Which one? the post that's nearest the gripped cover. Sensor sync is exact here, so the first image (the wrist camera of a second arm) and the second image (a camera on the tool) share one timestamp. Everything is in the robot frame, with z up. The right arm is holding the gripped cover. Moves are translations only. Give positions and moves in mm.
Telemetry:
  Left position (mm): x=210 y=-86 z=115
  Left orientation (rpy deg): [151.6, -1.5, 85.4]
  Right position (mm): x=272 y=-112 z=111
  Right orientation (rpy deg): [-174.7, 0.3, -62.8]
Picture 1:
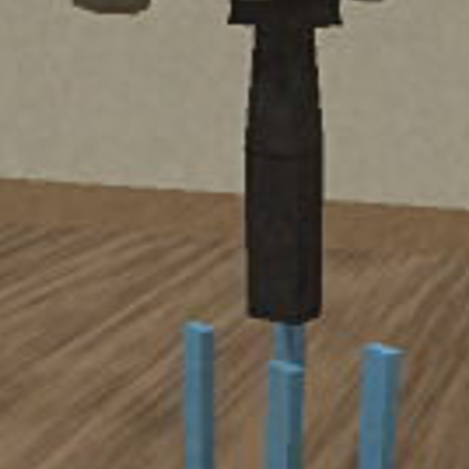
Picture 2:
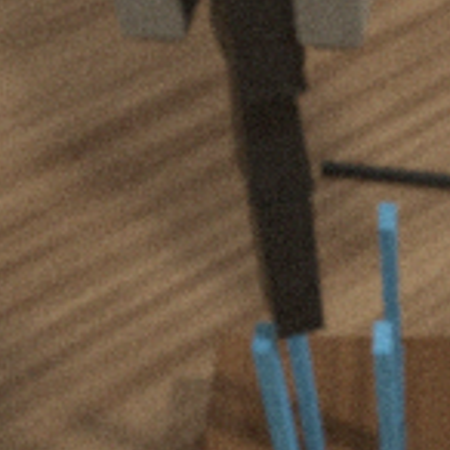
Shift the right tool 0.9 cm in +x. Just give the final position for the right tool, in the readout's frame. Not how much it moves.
x=281 y=-112 z=111
